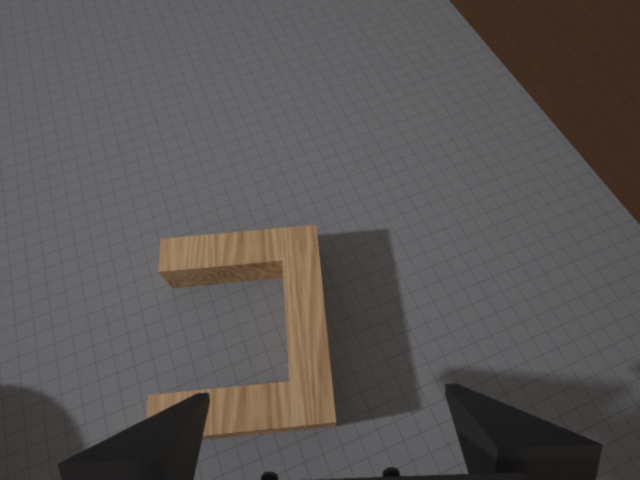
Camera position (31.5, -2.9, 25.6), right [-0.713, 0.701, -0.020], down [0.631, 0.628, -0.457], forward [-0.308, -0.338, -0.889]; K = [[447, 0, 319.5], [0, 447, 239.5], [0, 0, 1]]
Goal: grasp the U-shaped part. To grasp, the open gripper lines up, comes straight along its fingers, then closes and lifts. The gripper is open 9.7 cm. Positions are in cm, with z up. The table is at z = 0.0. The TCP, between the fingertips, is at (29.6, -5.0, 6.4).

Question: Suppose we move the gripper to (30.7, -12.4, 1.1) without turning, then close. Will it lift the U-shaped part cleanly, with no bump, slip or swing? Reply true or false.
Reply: false

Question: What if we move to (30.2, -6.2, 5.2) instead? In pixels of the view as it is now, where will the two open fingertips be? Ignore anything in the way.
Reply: (188, 391) and (408, 383)

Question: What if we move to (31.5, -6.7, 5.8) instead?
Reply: (152, 402) and (382, 394)
